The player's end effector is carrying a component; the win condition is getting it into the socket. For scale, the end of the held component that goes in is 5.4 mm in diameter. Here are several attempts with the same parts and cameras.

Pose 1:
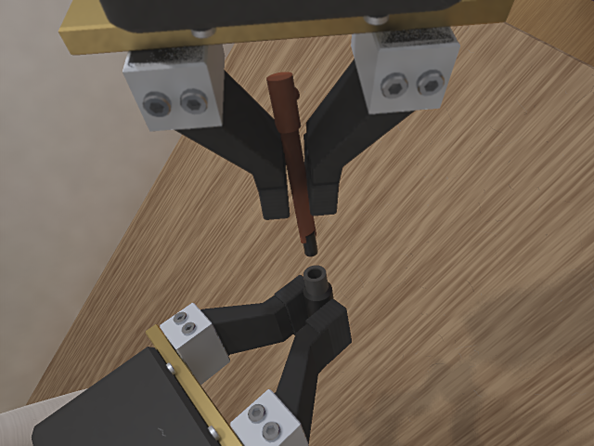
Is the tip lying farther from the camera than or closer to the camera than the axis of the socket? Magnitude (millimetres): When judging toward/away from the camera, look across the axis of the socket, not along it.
closer, 0.1 mm
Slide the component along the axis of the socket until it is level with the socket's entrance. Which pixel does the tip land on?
(315, 273)
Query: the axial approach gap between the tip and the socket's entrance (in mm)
11.5 mm

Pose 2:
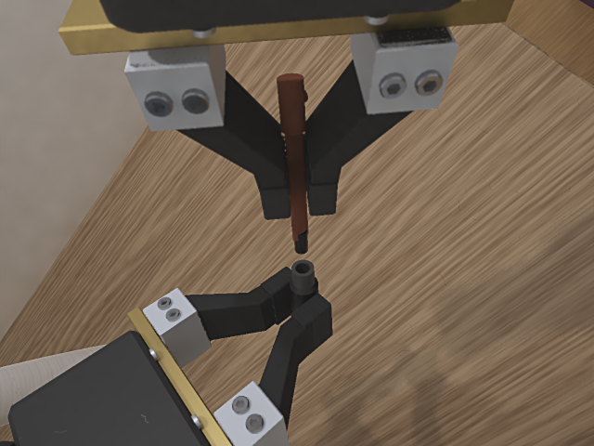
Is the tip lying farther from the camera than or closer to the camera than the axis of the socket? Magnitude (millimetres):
0.0 mm
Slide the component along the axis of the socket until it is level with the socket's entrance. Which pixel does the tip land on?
(302, 267)
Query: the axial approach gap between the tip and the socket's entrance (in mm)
10.6 mm

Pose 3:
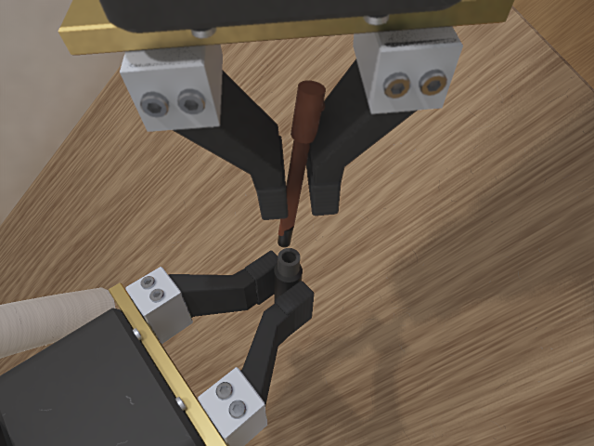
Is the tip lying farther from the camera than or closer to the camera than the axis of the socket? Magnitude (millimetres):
farther, 0.4 mm
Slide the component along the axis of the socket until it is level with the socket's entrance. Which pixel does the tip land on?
(283, 255)
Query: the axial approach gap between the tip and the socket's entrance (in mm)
8.9 mm

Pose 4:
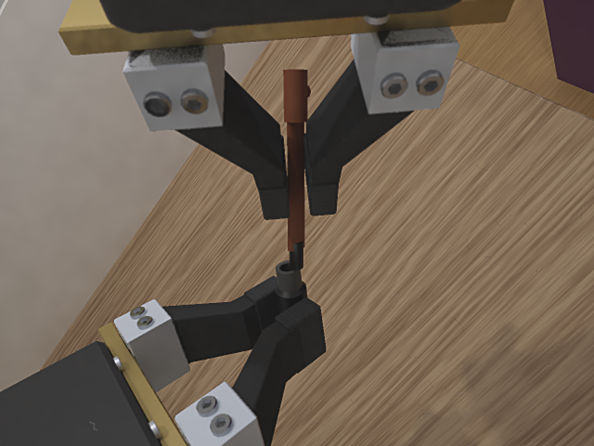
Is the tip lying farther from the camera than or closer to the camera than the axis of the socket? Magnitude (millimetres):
closer, 3.2 mm
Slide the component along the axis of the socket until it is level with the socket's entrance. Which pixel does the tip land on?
(296, 270)
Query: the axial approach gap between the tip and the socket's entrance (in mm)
1.5 mm

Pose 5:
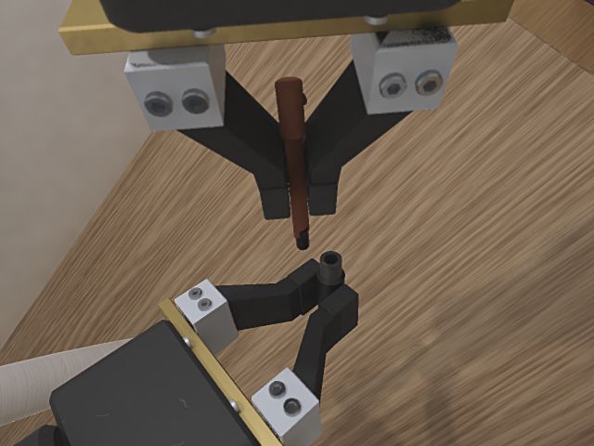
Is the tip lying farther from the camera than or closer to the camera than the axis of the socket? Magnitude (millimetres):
closer, 3.1 mm
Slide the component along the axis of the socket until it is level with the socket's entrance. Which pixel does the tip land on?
(304, 264)
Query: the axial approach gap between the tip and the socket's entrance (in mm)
11.4 mm

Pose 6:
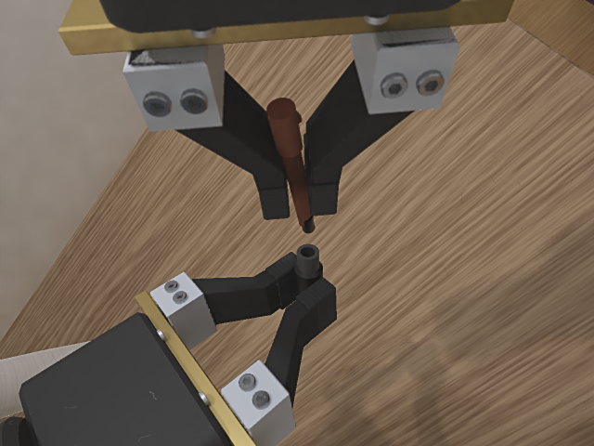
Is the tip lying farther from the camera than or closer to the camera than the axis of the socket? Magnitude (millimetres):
farther, 4.4 mm
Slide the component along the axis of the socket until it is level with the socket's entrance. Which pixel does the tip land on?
(309, 244)
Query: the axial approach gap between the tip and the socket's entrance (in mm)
9.3 mm
